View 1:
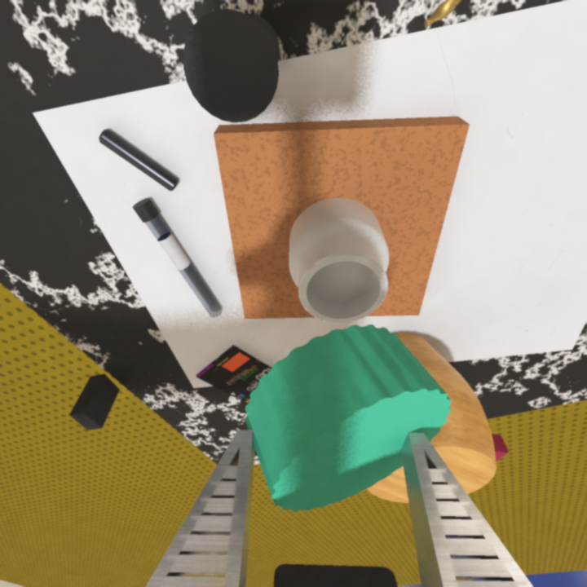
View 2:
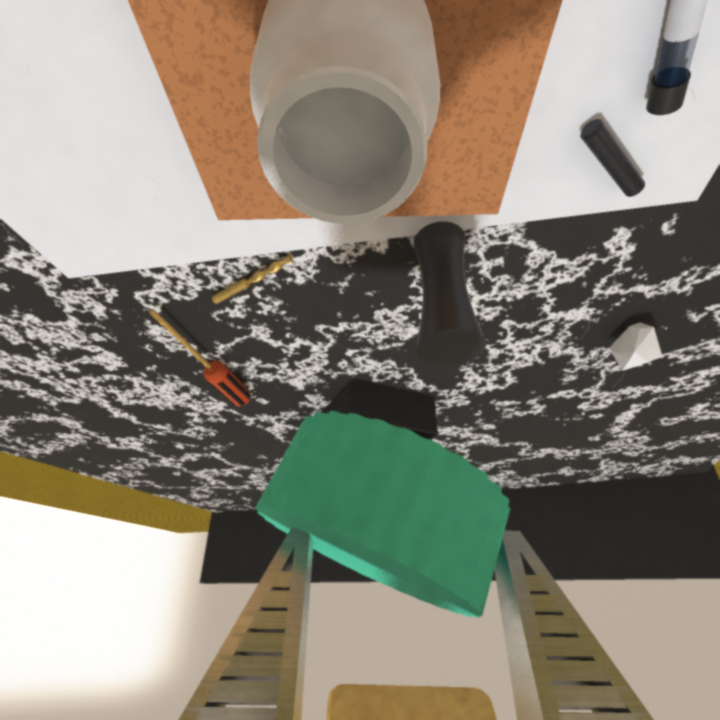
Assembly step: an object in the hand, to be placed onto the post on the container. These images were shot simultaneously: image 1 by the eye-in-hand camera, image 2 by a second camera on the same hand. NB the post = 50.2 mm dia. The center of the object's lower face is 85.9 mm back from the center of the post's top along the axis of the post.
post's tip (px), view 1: [343, 291]
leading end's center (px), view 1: [328, 389]
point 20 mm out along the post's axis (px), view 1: [347, 316]
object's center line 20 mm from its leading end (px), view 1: [359, 444]
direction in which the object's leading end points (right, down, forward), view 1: [-0.38, -0.61, 0.69]
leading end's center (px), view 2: [398, 471]
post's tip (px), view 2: [342, 160]
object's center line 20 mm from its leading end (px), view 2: [368, 547]
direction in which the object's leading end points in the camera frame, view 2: [0.40, -0.79, 0.46]
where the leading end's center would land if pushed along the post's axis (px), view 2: [390, 232]
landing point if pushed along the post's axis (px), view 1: [316, 249]
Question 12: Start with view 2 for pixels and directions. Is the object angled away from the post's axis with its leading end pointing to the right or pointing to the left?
right
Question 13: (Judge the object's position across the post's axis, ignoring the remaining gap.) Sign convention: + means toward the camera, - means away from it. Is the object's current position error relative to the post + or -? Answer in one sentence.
The error is -.
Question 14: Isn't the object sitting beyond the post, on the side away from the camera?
Yes
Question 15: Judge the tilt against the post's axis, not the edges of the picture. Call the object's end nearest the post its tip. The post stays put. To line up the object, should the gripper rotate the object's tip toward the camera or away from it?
Rotate the tip 1.5° toward the camera.
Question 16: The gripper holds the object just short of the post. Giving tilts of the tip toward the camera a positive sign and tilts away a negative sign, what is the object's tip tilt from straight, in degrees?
-1.5°
